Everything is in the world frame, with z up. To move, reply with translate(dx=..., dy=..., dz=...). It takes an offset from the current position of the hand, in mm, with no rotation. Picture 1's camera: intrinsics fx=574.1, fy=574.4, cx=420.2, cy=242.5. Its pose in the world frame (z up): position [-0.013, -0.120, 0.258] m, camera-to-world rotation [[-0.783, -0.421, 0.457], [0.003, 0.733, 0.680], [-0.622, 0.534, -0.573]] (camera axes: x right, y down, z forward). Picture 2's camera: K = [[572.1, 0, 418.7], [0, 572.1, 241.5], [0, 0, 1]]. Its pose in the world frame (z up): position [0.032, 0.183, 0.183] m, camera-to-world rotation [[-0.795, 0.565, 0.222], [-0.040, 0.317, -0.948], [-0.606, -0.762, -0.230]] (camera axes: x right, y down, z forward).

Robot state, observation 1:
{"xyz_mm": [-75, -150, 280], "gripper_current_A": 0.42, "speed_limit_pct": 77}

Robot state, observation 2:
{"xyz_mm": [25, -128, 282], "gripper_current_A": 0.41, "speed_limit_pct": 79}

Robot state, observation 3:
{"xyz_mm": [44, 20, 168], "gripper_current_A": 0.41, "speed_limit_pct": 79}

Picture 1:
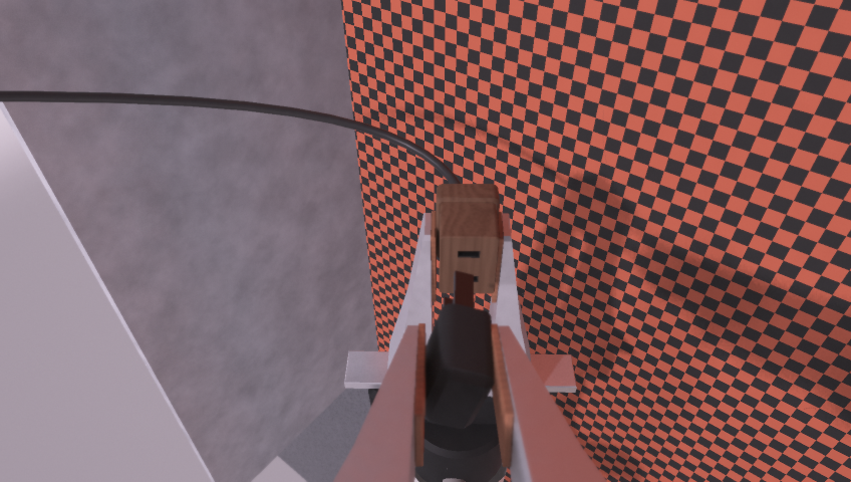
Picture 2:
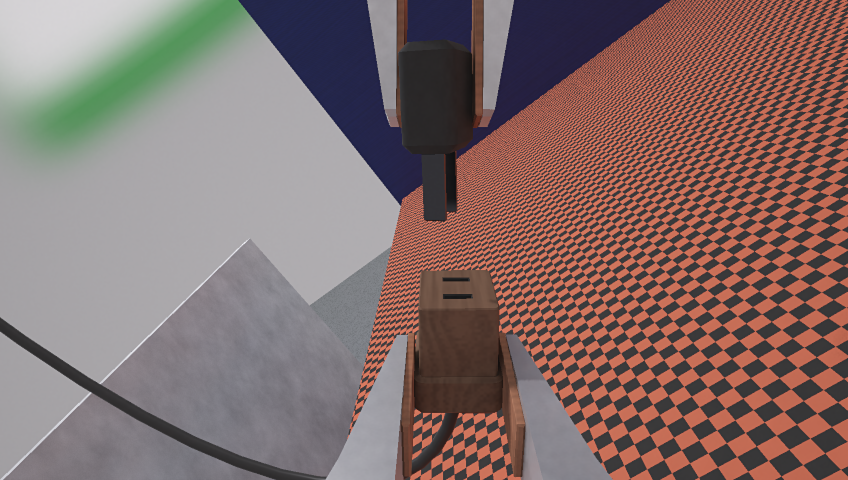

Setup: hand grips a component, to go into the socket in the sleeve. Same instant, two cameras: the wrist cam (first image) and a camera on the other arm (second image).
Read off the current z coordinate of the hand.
168 mm
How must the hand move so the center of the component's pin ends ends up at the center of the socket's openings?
translate(dx=8, dy=9, dz=-18)
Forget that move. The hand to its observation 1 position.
translate(dx=-119, dy=-170, dz=112)
